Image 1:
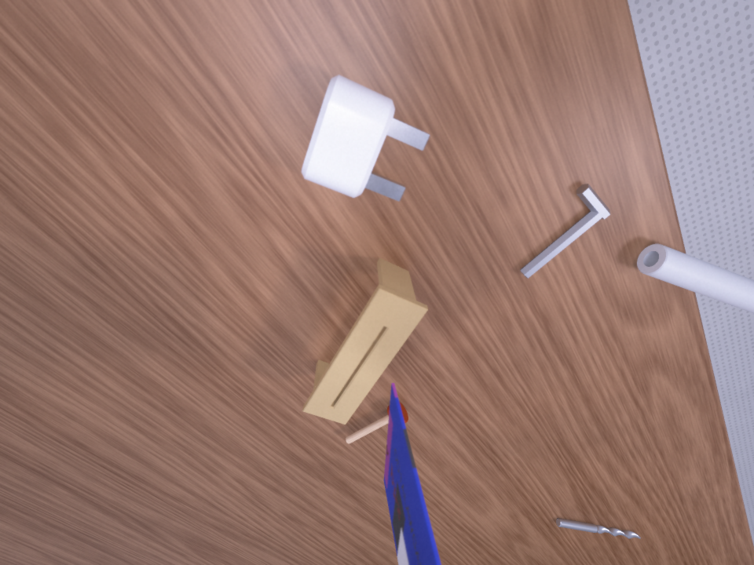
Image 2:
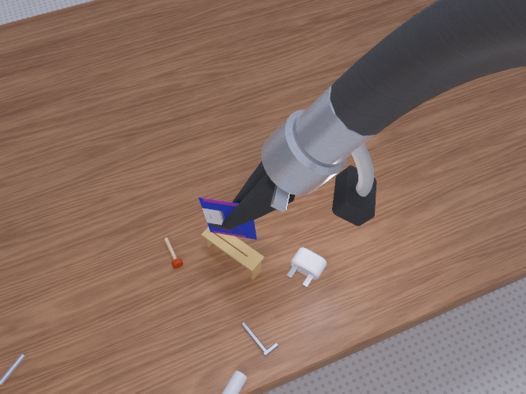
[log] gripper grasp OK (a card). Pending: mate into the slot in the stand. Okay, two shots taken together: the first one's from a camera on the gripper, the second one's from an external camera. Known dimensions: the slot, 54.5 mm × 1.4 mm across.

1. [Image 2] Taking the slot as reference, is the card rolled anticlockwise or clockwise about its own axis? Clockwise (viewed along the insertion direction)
anticlockwise
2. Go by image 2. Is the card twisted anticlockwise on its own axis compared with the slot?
yes
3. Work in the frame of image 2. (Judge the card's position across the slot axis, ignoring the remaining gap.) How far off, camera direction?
13 mm too close to the camera.
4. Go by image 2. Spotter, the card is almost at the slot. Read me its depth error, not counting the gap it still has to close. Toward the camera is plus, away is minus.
+13 mm
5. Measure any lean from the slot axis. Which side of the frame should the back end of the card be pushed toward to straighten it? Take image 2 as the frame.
Right
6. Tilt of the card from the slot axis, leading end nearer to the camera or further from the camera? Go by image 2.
further
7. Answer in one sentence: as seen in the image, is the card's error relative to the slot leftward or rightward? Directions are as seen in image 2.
Its error is rightward.
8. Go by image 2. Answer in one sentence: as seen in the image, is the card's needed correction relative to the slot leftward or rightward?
Its needed correction is leftward.
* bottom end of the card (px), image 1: [388, 436]
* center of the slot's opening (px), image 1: [357, 370]
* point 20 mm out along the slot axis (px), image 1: [357, 404]
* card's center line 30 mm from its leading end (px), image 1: [407, 526]
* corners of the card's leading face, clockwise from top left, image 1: [391, 385], [393, 385], [386, 477], [383, 478]
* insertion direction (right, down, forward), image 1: [-0.05, -0.51, 0.86]
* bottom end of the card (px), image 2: [233, 235]
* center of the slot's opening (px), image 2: [229, 243]
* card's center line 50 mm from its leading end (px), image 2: [228, 216]
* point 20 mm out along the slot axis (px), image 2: [228, 235]
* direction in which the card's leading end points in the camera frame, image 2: [0.05, 0.46, 0.89]
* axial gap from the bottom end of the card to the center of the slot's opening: 43 mm
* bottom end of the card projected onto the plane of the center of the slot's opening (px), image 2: [235, 252]
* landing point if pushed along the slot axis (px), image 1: [381, 354]
